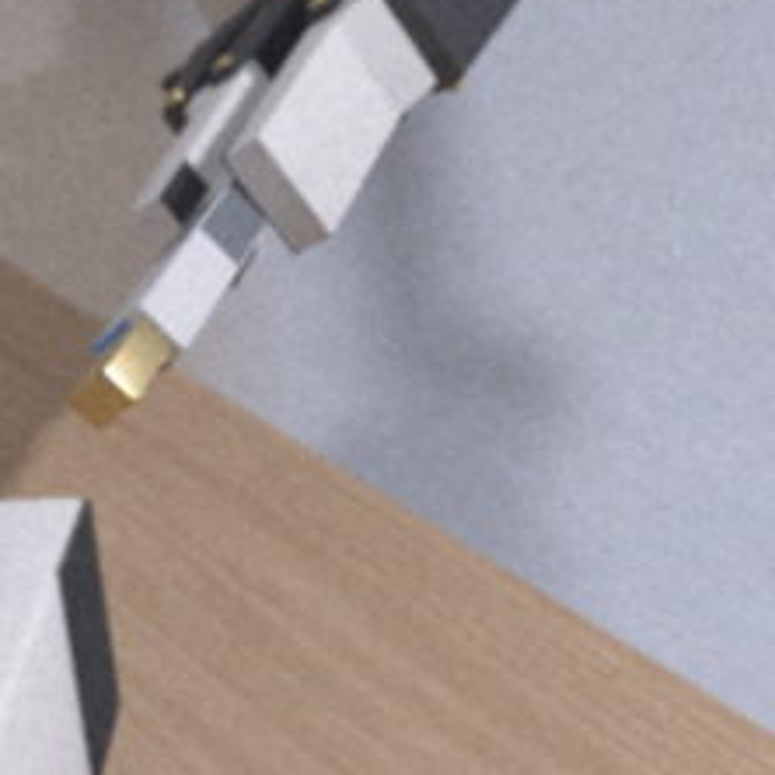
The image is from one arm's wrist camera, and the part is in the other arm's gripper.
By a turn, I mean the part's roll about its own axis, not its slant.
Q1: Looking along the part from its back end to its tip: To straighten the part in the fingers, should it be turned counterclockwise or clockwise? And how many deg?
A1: 10° counterclockwise
